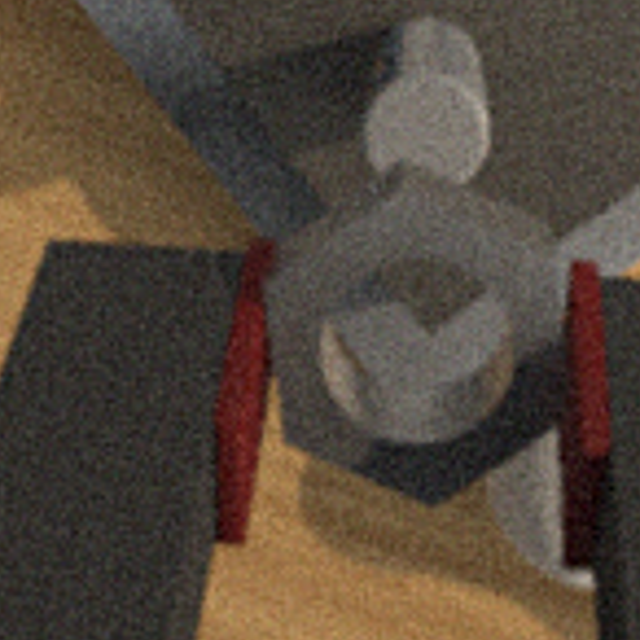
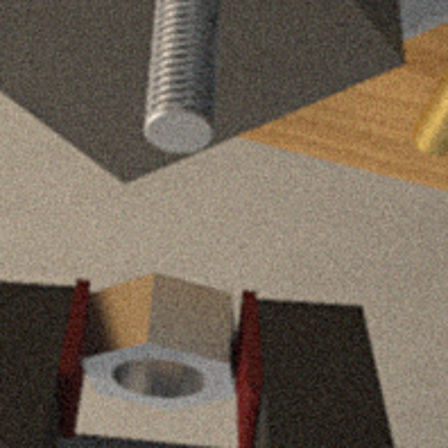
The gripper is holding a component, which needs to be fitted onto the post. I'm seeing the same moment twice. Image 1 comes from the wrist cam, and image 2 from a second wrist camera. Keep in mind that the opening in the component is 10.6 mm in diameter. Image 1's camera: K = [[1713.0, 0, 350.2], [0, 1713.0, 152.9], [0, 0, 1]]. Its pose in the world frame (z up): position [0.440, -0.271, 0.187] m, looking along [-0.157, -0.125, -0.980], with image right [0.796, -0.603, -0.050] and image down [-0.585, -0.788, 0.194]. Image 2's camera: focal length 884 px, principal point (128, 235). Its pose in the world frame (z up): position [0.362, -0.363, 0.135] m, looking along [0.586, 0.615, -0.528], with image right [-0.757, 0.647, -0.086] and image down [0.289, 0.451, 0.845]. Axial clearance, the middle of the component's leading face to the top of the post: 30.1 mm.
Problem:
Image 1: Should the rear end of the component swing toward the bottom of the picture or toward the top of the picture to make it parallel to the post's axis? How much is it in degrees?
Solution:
up, 0.2°

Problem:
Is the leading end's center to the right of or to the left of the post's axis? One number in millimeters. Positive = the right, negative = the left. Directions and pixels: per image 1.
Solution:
-0.2

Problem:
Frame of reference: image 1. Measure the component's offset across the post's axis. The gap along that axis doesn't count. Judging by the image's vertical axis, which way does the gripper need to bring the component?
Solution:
Up

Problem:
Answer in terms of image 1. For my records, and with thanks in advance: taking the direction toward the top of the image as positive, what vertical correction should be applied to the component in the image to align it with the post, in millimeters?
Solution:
+4.9 mm

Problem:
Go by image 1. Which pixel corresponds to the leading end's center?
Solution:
(417, 307)

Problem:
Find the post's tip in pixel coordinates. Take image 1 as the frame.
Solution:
(424, 135)

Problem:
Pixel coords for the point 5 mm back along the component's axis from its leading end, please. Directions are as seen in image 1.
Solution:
(417, 332)

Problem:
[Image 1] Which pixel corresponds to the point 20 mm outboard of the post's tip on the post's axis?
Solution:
(422, 192)

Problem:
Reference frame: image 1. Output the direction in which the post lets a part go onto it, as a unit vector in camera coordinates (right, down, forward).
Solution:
[0.05, -0.19, 0.98]

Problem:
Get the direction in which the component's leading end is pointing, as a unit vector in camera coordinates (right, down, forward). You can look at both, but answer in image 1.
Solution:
[0.04, -0.20, 0.98]

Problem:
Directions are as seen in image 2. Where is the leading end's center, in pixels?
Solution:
(165, 311)

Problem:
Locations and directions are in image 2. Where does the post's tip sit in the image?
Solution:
(178, 133)

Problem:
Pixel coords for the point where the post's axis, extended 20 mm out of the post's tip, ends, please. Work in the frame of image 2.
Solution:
(170, 257)

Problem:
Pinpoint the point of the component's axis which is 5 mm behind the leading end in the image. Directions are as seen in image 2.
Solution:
(161, 350)

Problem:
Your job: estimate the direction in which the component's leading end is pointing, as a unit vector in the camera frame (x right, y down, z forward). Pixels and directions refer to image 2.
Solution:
[0.10, -0.84, 0.53]

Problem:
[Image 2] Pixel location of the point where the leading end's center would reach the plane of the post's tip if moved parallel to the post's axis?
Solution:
(179, 110)

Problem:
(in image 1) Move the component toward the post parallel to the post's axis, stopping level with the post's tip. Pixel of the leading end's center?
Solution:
(422, 197)
